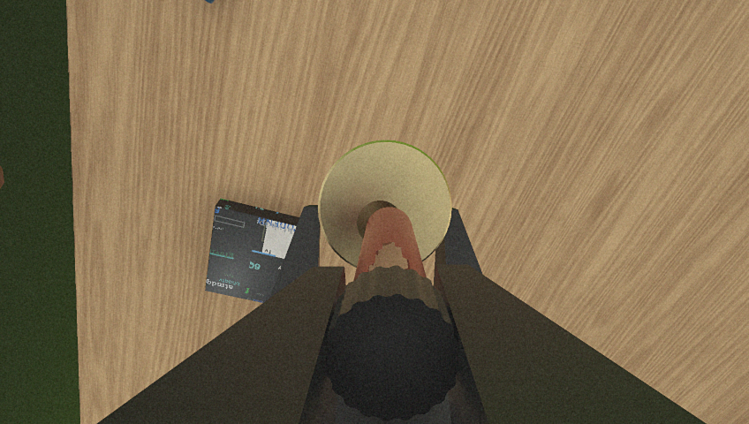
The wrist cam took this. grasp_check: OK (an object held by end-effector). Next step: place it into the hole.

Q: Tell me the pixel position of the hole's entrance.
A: (379, 223)
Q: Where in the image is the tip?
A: (389, 229)
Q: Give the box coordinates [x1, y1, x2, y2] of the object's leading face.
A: [368, 208, 409, 249]
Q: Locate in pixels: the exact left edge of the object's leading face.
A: (368, 229)
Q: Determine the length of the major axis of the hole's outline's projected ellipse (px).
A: 46
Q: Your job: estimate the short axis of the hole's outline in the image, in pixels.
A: 45
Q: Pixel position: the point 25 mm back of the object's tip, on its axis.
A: (389, 246)
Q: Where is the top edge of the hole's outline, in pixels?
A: (380, 200)
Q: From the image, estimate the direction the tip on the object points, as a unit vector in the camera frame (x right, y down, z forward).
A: [0.03, -0.18, 0.98]
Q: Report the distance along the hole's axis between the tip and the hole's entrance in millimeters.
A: Unclear from nearly end-on: about 13 to 31 mm. A look from the side would settle it.
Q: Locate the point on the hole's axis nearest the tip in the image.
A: (384, 230)
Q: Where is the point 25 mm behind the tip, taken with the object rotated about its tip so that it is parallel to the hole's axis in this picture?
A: (399, 242)
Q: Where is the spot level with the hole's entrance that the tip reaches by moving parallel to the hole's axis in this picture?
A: (384, 222)
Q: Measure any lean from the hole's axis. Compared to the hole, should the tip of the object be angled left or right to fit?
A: Left.
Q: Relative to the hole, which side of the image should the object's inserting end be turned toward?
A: Left
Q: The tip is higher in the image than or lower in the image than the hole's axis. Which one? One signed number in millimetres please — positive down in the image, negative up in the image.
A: 0
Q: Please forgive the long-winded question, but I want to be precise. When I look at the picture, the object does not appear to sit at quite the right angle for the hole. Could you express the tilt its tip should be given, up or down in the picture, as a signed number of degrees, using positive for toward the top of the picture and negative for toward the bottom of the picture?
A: -4°
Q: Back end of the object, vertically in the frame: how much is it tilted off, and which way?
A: 4°, down
